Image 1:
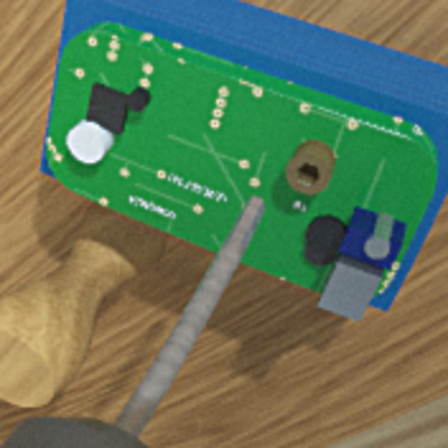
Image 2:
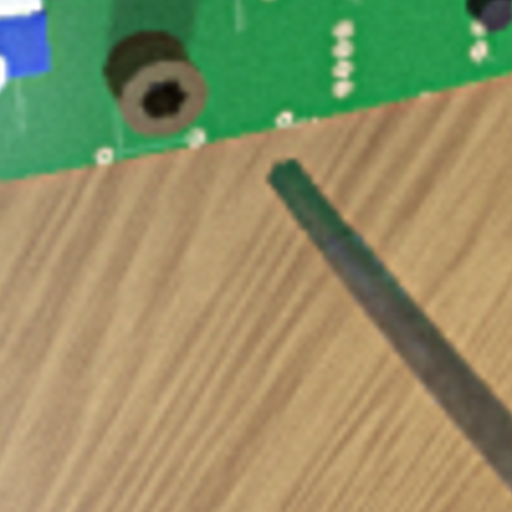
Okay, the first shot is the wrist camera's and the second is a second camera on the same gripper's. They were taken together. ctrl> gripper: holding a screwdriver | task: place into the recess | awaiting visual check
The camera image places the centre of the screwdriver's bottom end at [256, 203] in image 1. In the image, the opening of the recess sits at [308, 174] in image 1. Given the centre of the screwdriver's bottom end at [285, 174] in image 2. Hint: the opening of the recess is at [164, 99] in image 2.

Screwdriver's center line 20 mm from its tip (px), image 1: [205, 297]
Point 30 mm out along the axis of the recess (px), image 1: [253, 294]
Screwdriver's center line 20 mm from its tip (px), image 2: [411, 333]
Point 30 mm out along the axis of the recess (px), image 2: [323, 355]
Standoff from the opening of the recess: 11.9 mm
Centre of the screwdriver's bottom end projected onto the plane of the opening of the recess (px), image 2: [226, 86]
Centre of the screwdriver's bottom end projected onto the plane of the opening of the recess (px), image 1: [277, 163]
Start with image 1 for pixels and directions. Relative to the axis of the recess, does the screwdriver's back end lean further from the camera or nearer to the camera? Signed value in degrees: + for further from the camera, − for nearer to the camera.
+5
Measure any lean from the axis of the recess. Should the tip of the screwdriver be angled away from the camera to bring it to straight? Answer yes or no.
yes
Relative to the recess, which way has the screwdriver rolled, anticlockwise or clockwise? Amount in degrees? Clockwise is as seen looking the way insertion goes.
Hard to tell from this view: somewhere between 9° clockwise and 25° anticlockwise. I'd look again from closer, or from another side.
